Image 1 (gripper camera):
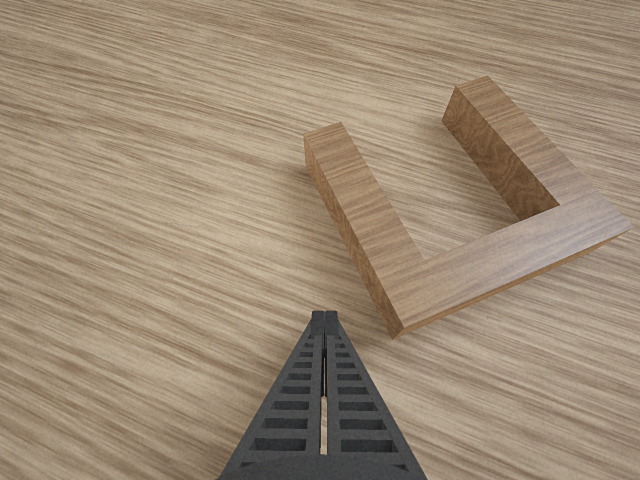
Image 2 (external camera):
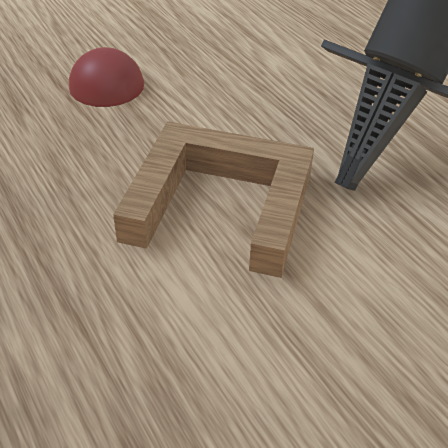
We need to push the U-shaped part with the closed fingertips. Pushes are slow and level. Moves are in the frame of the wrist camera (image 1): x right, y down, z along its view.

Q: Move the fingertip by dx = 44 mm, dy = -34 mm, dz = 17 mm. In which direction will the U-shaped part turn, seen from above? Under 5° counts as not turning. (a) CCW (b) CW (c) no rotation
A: c
